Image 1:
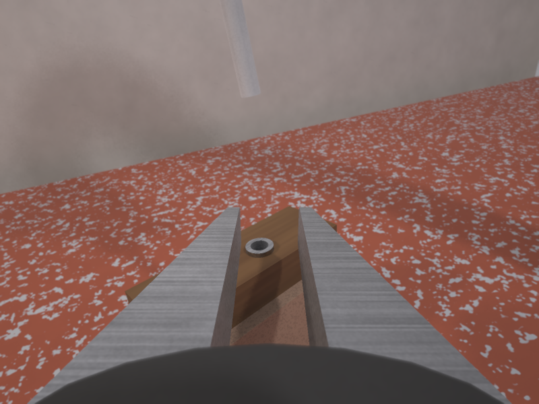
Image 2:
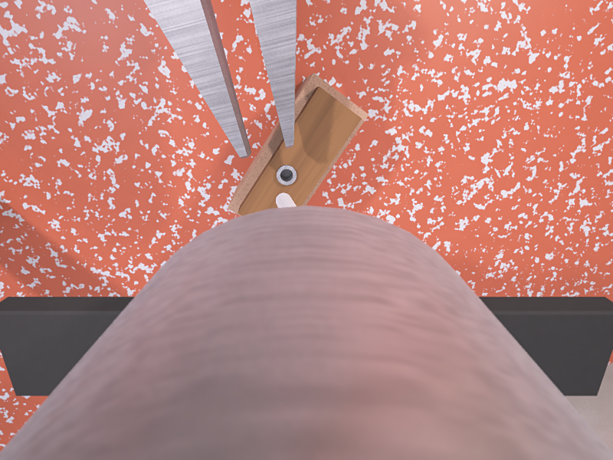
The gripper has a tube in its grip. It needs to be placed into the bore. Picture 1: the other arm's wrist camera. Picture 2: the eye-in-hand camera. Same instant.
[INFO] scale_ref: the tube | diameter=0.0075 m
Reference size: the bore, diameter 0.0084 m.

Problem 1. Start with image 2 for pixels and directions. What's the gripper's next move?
Tilt the tube's tail end 7 deg left, pivoting on its tip. Move the tube 3.7 mm right and 1.1 mm toward the bottom of the picture. Then guide it straight in.
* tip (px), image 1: (250, 95)
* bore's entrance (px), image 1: (259, 245)
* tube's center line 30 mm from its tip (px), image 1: (232, 7)
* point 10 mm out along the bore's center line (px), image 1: (257, 226)
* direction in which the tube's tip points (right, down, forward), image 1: [0.20, 0.89, 0.41]
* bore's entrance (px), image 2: (286, 175)
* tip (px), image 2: (283, 200)
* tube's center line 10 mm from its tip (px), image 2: (286, 206)
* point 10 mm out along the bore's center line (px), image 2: (287, 178)
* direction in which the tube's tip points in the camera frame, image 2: [-0.20, -0.33, 0.92]
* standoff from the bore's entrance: 68.4 mm
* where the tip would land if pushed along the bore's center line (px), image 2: (280, 173)
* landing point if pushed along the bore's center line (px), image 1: (266, 247)
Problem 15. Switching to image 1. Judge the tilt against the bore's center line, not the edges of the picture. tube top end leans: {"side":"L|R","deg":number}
{"side":"L","deg":6}
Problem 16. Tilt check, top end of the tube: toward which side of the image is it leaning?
Left
